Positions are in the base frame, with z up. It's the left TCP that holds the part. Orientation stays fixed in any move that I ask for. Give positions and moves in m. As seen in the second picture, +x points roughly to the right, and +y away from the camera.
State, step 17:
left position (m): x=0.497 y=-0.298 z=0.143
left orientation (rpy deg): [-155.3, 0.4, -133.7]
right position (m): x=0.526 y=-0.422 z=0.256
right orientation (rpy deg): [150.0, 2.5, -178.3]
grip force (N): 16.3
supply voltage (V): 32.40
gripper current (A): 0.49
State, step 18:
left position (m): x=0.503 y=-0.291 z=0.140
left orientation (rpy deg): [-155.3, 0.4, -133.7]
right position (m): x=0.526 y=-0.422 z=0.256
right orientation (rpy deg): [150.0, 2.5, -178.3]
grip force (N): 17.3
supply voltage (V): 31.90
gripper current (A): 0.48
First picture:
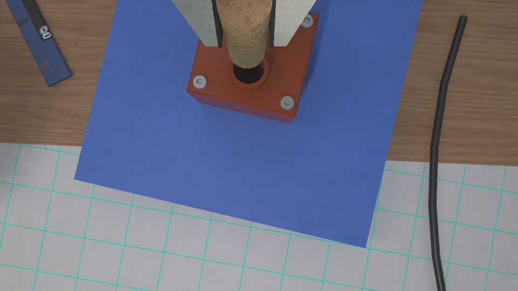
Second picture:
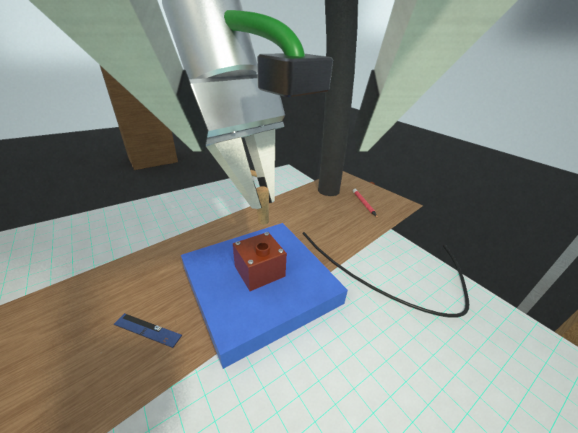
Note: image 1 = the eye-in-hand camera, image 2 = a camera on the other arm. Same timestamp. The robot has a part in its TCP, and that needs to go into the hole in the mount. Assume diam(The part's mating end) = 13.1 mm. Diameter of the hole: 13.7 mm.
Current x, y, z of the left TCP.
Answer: x=0.503 y=-0.291 z=0.140
